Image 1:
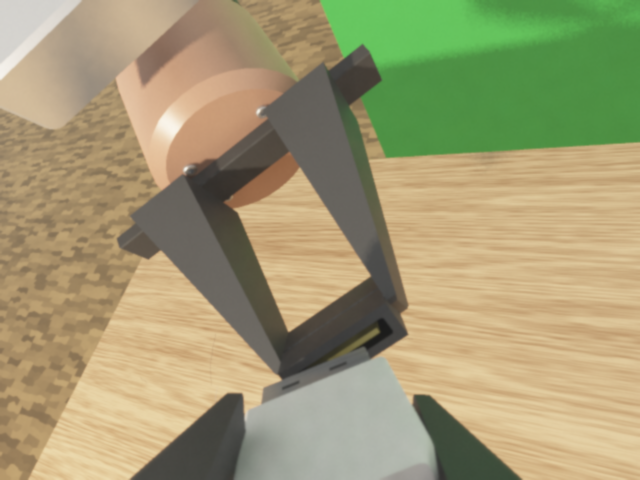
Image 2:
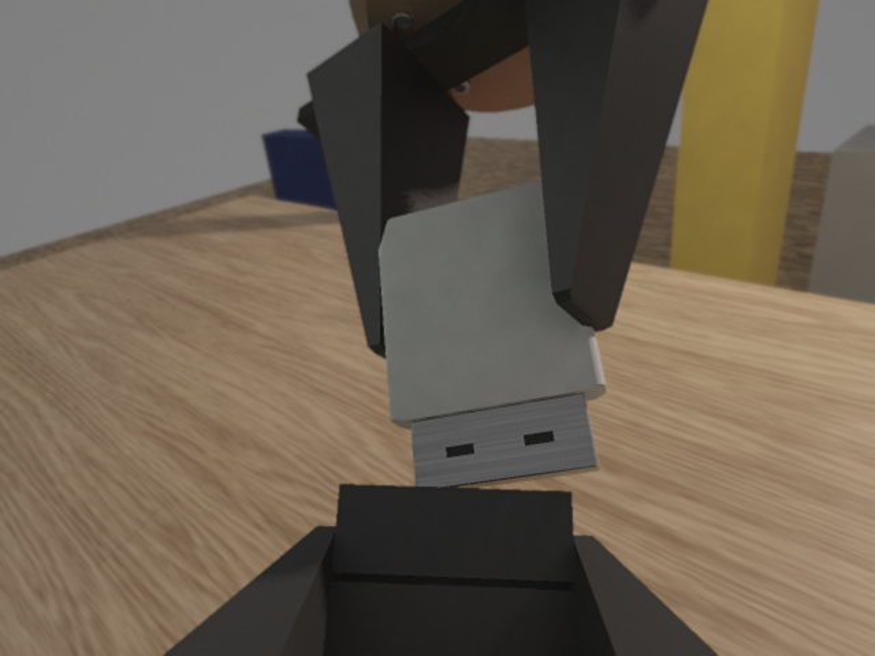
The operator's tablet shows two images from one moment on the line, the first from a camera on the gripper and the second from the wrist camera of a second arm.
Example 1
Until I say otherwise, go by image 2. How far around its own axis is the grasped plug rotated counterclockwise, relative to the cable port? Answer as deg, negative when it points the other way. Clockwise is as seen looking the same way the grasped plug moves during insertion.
-15
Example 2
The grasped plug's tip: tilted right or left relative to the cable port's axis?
right
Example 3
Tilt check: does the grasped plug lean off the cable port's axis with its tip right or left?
right
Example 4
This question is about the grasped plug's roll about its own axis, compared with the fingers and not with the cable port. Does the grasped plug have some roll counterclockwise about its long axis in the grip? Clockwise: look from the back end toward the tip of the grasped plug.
yes
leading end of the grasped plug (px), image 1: (316, 374)
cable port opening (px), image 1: (342, 355)
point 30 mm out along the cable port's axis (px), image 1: (343, 421)
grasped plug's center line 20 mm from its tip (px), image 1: (322, 412)
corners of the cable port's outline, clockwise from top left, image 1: (291, 376), (382, 316), (394, 332), (303, 391)
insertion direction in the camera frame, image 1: [0.05, -0.23, 0.97]
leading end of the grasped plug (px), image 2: (506, 481)
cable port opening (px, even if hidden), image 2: (454, 492)
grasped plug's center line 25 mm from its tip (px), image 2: (486, 339)
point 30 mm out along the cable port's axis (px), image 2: (458, 323)
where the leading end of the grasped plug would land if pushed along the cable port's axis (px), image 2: (506, 494)
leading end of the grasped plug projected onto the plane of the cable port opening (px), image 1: (316, 371)
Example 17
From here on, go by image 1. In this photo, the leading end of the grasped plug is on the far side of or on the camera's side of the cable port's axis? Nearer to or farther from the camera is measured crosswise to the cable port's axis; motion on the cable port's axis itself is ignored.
far side
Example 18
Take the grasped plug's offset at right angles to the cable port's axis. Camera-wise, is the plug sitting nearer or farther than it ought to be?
farther
